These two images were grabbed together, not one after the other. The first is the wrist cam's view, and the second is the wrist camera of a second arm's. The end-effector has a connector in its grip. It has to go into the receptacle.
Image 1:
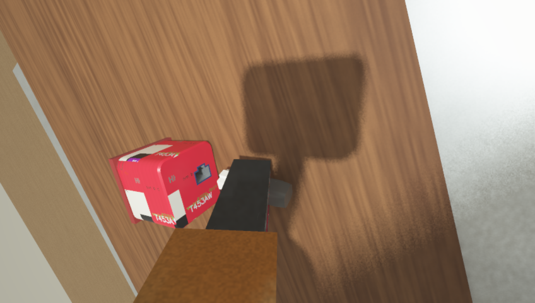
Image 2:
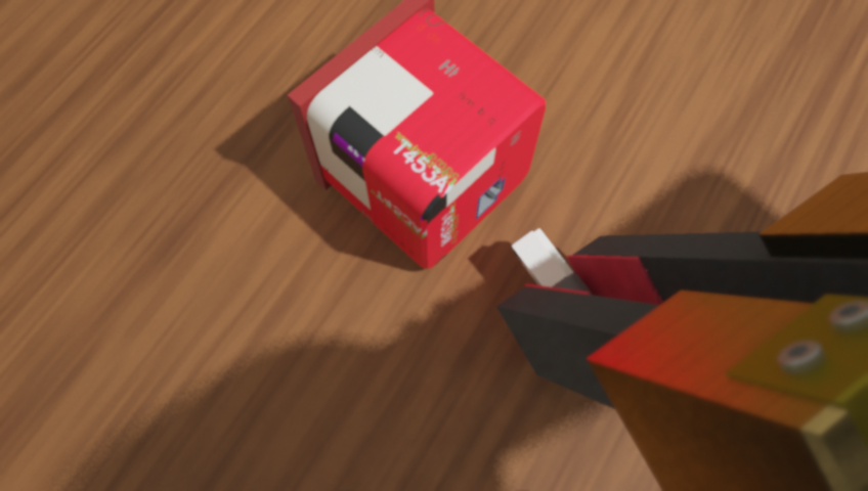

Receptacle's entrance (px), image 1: (203, 174)
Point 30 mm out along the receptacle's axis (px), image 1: (240, 178)
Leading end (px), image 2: (522, 241)
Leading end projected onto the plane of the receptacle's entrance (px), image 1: (205, 176)
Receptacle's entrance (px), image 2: (488, 198)
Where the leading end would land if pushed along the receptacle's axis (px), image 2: (481, 206)
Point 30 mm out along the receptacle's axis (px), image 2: (572, 270)
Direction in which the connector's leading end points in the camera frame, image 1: [-0.91, -0.18, 0.37]
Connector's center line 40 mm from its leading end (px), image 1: (281, 194)
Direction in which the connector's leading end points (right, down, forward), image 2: [-0.57, -0.79, 0.24]
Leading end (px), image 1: (222, 178)

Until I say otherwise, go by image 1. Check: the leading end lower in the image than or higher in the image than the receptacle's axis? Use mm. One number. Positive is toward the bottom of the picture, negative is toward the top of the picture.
+1.5

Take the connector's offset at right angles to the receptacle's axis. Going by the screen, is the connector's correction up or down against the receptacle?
The correction is up on the screen.

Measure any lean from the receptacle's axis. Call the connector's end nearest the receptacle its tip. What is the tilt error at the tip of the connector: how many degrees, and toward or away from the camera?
9° toward the camera

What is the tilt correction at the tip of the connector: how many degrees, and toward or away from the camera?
9° away from the camera

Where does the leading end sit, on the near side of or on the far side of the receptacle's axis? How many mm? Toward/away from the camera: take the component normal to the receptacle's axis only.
Far side, 2.3 mm

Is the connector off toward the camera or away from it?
away

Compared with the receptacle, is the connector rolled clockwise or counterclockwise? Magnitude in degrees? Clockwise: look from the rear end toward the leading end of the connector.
Counterclockwise, 15 degrees

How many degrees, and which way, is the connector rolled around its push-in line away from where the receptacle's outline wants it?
15° counterclockwise.

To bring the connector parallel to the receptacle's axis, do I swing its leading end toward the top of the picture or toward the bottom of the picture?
Down

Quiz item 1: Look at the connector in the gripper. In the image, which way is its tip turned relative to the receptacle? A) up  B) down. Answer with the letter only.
A
